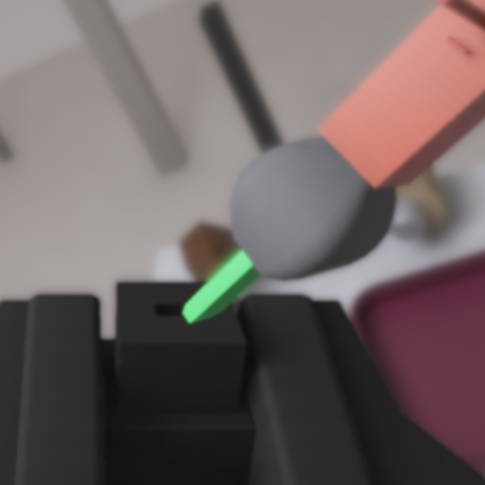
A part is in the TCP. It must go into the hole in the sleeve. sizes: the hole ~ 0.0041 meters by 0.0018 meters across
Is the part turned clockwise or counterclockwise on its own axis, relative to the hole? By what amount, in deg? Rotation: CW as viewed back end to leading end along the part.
36 degrees counterclockwise
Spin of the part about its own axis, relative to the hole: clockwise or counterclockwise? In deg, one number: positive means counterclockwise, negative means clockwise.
36
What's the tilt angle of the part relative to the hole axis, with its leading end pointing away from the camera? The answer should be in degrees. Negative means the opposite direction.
3
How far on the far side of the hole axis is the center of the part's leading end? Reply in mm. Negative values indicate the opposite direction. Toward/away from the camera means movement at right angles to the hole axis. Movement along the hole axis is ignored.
-10.2
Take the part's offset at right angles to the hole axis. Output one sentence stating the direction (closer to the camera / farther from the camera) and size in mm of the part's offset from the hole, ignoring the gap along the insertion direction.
The part is 10.2 mm closer to the camera.
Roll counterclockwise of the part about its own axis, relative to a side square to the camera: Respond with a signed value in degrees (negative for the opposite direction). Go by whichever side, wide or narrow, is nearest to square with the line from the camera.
-15
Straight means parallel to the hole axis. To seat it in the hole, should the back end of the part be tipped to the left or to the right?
left
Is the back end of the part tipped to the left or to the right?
right
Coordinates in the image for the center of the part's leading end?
(196, 315)
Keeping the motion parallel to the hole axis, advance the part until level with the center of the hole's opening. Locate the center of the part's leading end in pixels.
(189, 397)
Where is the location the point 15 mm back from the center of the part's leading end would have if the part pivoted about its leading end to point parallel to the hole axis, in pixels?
(213, 133)
